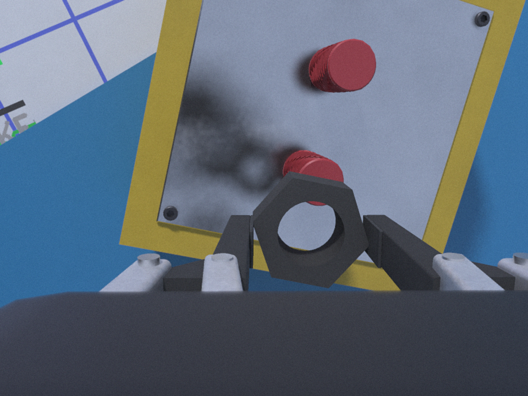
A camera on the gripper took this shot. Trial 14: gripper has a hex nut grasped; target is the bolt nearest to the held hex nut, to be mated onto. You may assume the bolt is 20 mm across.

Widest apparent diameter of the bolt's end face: 46 px
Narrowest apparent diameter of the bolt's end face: 43 px
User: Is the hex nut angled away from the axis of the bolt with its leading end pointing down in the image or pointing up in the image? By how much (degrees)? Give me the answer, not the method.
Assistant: Down, 2 degrees
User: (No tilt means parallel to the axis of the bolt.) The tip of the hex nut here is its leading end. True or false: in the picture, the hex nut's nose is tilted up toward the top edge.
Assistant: False
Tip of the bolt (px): [320, 182]
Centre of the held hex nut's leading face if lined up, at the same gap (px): [340, 195]
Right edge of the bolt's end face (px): [342, 182]
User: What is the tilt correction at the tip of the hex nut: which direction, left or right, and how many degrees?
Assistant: Left, 8°
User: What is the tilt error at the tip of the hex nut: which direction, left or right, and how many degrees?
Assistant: Right, 8°
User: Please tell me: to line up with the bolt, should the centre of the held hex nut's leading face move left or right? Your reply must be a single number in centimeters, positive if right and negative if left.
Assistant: 1.21
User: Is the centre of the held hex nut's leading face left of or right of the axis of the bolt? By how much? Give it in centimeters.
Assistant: Left, 1.21 cm
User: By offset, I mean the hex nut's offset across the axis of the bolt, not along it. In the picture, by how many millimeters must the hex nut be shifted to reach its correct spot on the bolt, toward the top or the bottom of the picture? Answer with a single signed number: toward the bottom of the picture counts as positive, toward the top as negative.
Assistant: -8.7 mm
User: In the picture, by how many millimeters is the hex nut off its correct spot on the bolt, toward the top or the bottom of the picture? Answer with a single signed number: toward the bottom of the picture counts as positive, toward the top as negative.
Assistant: +8.7 mm
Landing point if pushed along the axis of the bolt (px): [290, 205]
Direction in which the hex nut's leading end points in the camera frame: [-0.01, -0.18, 0.98]
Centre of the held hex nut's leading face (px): [305, 221]
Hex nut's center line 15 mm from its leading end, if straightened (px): [316, 234]
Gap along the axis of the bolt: 2.51 cm
